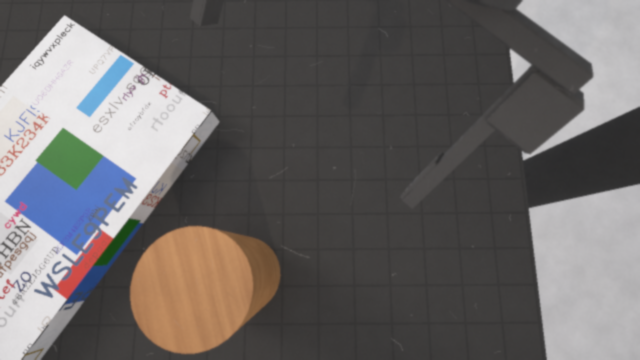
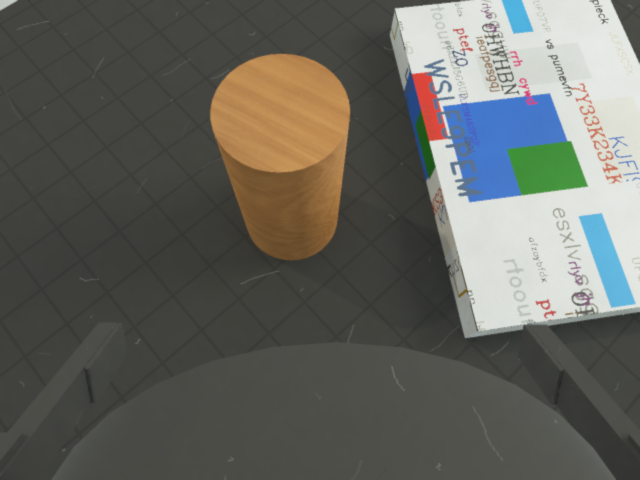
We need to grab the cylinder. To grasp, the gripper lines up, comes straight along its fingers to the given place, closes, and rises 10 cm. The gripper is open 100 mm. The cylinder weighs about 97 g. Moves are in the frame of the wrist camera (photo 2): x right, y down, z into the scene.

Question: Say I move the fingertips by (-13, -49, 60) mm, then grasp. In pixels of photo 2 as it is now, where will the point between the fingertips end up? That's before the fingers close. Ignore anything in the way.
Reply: (287, 177)

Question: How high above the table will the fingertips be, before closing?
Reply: 69 mm

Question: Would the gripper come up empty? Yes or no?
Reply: No

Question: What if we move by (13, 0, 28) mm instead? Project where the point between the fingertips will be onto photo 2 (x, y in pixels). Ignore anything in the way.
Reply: (364, 321)

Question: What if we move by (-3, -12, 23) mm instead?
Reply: (312, 284)
